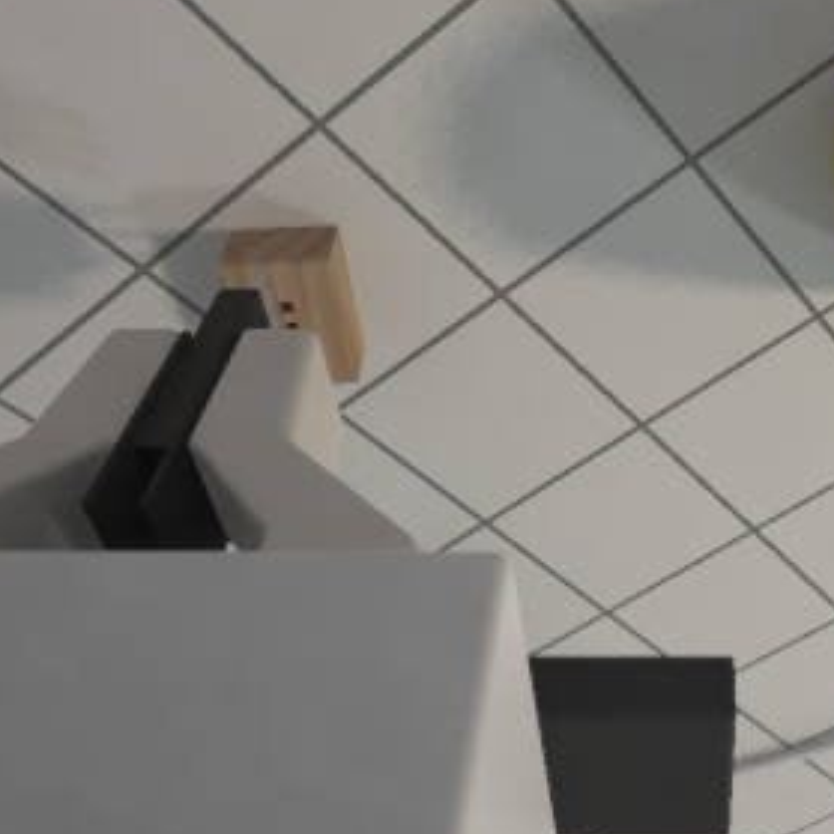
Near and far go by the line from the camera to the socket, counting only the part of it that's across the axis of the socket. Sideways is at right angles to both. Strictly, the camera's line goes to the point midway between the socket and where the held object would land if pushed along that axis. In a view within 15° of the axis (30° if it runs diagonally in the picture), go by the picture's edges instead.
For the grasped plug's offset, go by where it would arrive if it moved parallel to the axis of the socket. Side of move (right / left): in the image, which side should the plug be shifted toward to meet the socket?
Right
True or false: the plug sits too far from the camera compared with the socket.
False
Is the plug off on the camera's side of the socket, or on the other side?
the camera's side
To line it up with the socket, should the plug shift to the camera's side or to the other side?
the other side
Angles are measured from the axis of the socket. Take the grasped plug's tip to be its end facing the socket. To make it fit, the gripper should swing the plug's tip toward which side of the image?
Left
